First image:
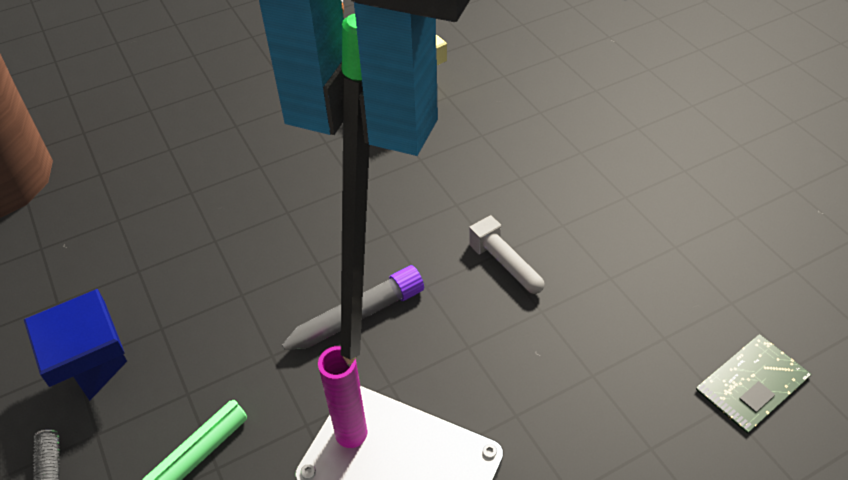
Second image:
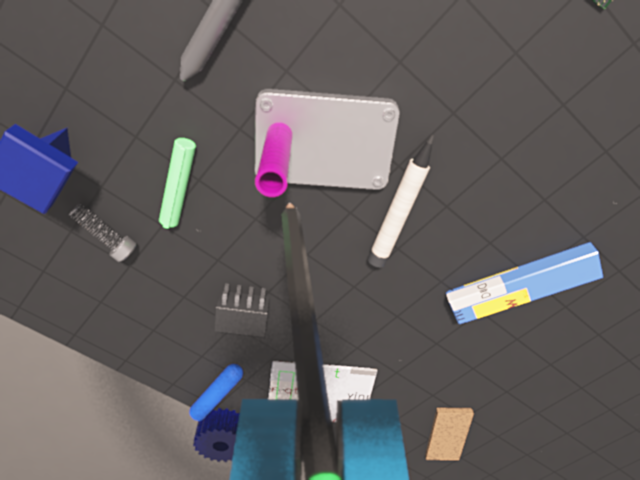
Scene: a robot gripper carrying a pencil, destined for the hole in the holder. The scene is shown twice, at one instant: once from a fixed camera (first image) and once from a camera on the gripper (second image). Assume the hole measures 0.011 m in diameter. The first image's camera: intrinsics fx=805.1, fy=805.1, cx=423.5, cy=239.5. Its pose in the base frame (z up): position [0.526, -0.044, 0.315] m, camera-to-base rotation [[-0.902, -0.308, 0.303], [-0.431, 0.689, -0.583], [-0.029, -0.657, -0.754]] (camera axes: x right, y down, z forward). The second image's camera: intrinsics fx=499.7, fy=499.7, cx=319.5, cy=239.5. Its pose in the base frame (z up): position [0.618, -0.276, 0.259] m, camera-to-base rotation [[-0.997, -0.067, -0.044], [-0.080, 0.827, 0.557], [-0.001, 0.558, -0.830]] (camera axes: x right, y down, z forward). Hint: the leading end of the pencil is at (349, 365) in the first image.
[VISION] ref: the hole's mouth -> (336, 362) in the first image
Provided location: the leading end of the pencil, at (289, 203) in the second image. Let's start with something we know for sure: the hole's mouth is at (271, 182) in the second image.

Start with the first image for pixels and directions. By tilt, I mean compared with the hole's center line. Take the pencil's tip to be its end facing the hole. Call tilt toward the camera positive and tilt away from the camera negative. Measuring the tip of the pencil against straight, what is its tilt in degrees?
-2°
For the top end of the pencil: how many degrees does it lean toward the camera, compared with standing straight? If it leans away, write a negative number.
+2°
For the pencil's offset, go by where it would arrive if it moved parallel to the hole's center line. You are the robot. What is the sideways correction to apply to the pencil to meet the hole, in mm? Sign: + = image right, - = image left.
-4.2 mm
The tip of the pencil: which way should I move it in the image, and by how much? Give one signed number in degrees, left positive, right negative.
-6°
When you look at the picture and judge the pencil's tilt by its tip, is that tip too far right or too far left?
The tip is too far left.
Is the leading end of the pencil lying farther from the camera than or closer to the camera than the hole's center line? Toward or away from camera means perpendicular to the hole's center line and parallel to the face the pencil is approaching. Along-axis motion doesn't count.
Closer
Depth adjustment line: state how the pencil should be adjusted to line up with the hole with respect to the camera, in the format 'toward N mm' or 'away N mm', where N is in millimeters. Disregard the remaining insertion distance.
away 8.9 mm
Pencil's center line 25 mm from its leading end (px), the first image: (350, 324)
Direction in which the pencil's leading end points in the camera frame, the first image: [-0.09, 0.65, 0.75]
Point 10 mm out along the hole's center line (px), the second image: (269, 193)
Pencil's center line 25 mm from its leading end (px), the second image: (293, 233)
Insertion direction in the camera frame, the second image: [0.00, -0.56, 0.83]
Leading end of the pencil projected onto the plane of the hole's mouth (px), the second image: (290, 192)
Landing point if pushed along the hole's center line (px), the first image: (352, 379)
